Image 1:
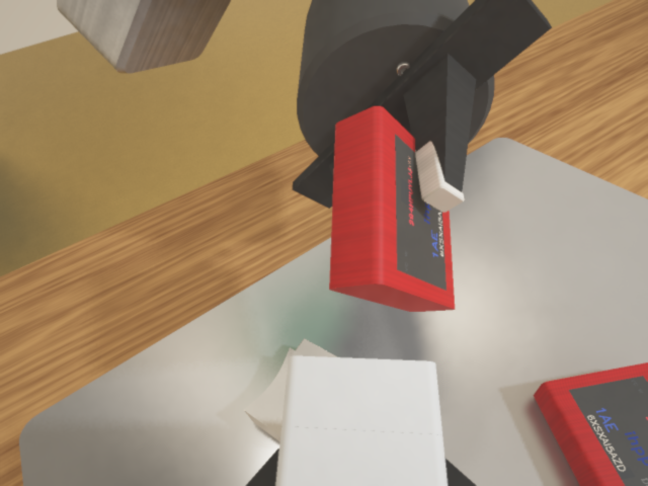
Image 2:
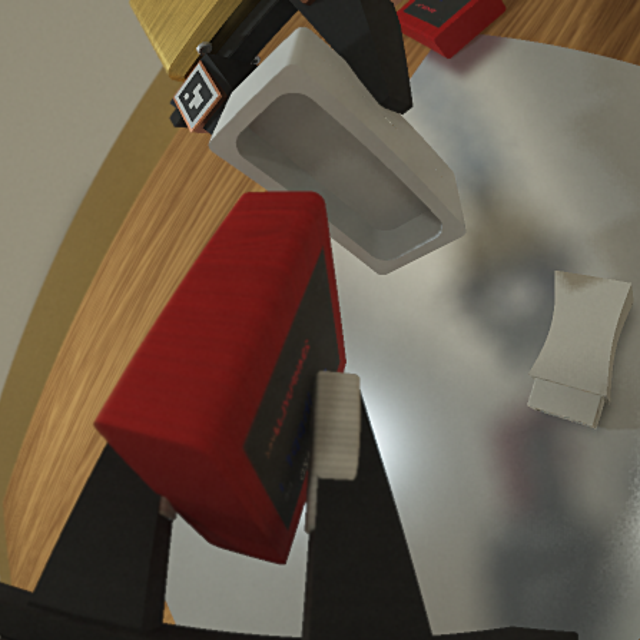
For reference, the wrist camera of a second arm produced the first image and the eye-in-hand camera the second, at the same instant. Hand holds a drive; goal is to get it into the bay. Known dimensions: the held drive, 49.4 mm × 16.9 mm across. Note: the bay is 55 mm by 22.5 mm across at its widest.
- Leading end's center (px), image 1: x=398, y=300
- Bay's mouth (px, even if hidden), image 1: x=357, y=388
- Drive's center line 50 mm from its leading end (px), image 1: x=396, y=154
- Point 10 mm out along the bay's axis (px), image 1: x=357, y=351
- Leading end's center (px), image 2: x=300, y=291
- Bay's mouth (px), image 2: x=347, y=187
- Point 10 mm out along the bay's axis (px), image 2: x=345, y=215
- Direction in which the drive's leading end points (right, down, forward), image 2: [0.29, -0.74, 0.61]
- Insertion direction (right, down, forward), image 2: [0.12, -0.86, 0.50]
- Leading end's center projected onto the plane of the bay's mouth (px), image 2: x=310, y=211
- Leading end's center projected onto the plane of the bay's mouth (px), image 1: x=403, y=390
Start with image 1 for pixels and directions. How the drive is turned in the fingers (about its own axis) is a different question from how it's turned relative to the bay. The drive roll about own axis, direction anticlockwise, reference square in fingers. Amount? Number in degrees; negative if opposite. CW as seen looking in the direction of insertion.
13.5
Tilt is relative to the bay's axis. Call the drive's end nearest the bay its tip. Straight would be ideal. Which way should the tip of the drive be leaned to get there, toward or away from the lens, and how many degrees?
Toward the lens, 13.4°
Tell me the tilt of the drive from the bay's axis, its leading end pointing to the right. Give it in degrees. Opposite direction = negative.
-1.3
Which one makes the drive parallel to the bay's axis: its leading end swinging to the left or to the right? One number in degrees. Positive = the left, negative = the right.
-1.3
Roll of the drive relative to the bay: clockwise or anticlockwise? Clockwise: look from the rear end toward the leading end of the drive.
Clockwise
